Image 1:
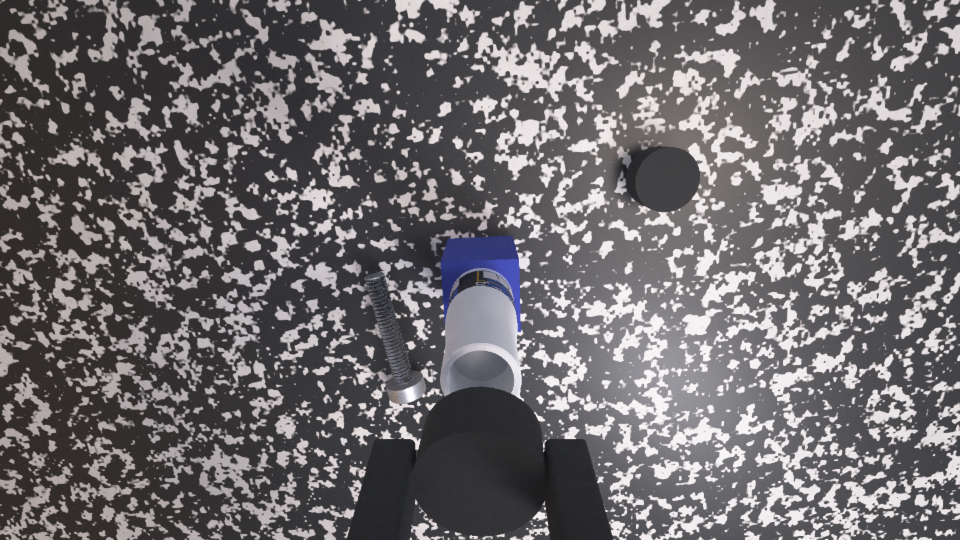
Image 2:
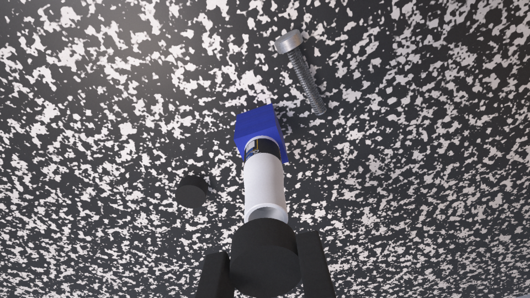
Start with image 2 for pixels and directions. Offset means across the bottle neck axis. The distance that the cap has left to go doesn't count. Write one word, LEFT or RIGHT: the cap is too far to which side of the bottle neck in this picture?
LEFT
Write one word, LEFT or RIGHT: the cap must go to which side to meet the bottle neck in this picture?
RIGHT
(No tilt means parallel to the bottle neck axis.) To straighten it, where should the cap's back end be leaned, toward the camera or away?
It should be leaned away from the camera.
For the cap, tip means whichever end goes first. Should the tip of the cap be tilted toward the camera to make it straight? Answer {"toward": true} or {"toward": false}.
{"toward": true}
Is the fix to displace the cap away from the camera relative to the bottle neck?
Yes
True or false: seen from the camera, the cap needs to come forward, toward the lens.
False
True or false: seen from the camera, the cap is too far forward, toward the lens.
True
